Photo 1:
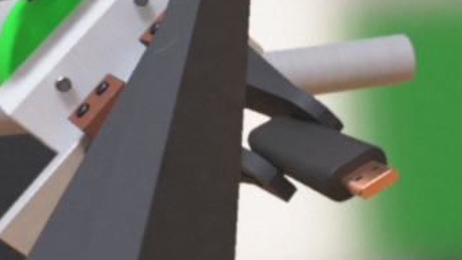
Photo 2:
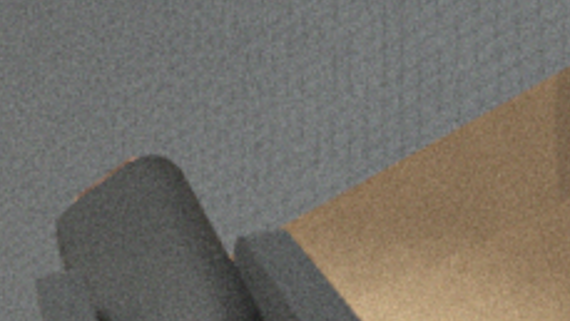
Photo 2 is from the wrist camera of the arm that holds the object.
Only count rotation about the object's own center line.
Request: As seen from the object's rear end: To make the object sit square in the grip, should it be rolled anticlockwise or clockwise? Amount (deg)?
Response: 26° clockwise

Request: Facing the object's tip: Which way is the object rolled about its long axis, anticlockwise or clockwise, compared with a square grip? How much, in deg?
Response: 26° clockwise

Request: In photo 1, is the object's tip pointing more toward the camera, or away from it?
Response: Toward
